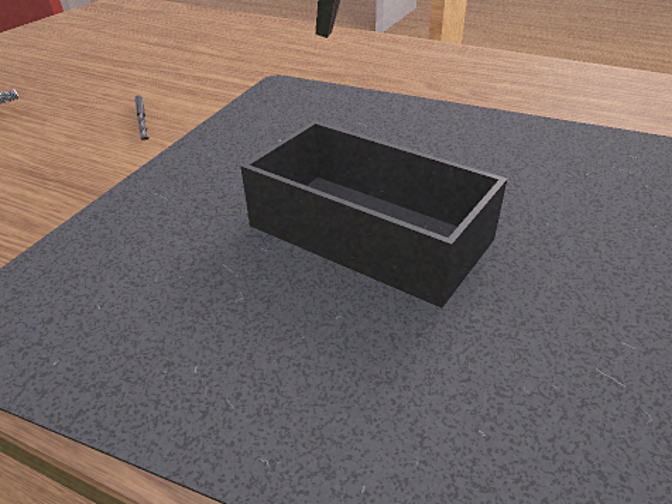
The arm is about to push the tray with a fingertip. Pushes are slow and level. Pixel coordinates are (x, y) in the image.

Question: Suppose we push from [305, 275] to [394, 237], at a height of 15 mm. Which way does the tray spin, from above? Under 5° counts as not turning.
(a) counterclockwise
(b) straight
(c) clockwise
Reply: a

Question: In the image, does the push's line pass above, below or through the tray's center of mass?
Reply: Below it

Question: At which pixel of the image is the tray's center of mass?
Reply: [370, 211]

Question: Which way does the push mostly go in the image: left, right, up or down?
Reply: right
